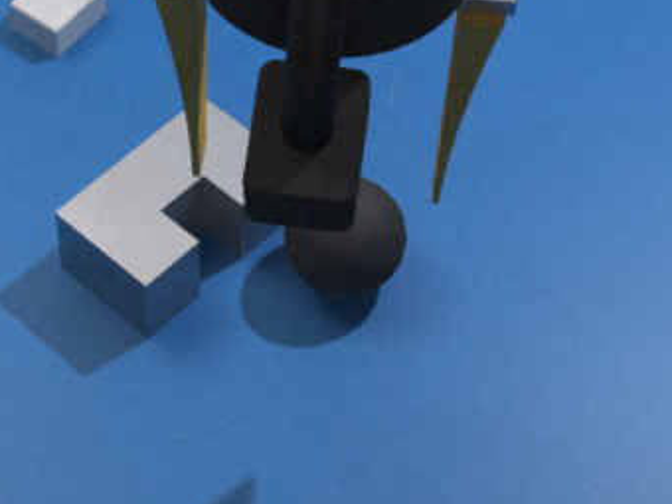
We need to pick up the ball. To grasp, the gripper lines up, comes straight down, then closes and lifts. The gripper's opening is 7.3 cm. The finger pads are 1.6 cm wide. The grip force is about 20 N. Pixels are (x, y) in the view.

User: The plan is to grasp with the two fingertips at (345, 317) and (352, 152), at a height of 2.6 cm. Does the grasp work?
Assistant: Yes.
